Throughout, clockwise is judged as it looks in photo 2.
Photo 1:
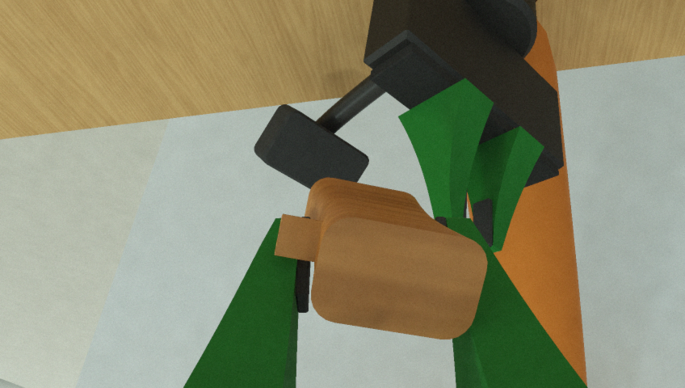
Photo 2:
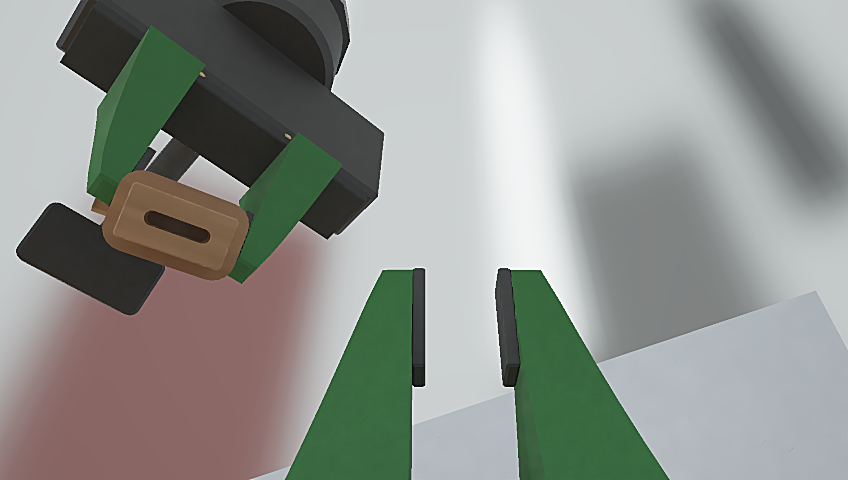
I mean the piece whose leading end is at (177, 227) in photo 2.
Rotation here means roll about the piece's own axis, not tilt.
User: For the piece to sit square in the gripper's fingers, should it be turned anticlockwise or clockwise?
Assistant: Clockwise

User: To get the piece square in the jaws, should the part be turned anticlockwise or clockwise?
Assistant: Clockwise
